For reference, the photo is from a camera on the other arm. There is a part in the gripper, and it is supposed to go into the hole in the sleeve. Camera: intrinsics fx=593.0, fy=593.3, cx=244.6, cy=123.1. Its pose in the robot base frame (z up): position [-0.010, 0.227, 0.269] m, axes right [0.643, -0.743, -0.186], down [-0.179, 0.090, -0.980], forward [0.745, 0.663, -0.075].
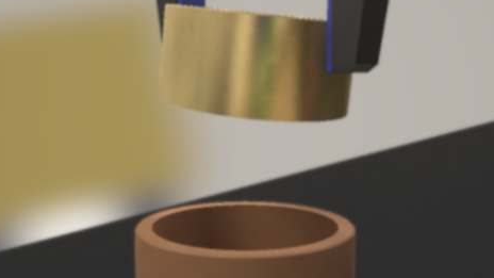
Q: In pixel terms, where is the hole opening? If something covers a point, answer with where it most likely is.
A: (245, 224)

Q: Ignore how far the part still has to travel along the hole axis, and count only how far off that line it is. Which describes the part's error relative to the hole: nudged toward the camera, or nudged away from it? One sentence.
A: It's nudged toward the camera.

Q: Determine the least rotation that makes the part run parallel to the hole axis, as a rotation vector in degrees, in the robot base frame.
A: [-9, 1, 1]

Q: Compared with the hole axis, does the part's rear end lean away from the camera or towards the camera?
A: towards

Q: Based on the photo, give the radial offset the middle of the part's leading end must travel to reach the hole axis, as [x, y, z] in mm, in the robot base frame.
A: [0.6, 3.0, 0.3]

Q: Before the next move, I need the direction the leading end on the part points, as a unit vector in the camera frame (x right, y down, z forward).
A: [-0.10, 0.98, 0.19]

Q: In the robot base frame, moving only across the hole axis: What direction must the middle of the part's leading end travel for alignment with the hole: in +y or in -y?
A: +y

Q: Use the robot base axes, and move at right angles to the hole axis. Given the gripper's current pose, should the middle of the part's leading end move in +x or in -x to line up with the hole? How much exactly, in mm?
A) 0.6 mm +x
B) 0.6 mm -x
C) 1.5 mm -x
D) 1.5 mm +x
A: A

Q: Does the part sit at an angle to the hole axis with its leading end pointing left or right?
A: left

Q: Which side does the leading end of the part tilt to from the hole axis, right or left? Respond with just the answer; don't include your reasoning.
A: left

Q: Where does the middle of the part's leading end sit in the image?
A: (253, 102)

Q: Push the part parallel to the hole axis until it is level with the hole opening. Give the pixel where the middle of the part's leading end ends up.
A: (253, 226)

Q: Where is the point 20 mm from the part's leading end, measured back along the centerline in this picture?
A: (262, 13)

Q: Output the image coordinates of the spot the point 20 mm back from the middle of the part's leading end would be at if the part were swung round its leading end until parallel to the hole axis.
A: (253, 13)

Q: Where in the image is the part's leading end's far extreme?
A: (253, 89)
